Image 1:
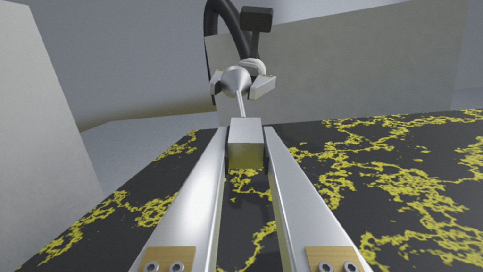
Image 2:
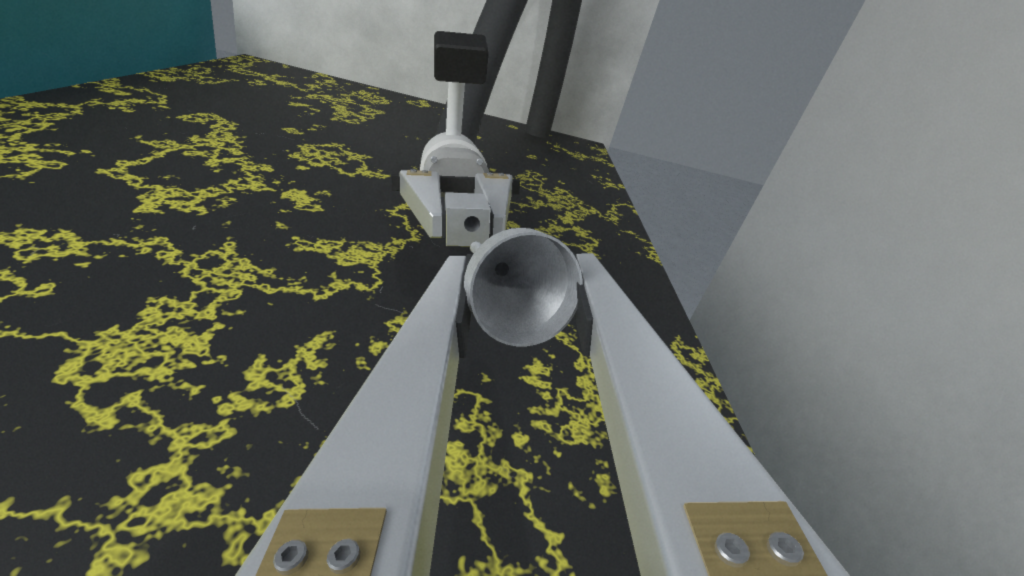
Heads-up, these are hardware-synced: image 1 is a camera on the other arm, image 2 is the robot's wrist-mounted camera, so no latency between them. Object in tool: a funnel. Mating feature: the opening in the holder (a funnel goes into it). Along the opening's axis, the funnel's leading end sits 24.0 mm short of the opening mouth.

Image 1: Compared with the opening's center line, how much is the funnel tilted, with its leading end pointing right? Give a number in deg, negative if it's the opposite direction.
7

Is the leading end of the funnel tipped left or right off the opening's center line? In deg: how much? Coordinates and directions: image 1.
Right, 7 deg
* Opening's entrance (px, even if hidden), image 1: (243, 126)
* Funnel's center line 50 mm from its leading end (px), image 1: (237, 92)
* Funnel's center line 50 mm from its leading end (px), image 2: (502, 270)
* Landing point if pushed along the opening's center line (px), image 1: (242, 132)
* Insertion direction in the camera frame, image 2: [-0.14, -0.39, 0.91]

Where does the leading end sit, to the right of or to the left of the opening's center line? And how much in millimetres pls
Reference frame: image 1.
Left, 0.4 mm

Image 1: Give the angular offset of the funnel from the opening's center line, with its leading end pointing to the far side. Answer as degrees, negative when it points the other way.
9

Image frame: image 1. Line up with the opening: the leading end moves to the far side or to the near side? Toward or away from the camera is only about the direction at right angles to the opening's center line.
Near side

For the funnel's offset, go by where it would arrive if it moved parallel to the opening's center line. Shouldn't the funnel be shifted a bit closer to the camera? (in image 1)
Yes
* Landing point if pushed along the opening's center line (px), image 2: (472, 232)
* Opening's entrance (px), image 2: (472, 223)
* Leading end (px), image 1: (243, 119)
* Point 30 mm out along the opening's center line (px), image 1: (243, 111)
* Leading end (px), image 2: (475, 247)
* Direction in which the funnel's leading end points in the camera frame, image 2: [-0.27, -0.25, 0.93]

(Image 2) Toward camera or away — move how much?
4.7 mm toward the camera.

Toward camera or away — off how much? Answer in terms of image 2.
4.7 mm away from the camera.
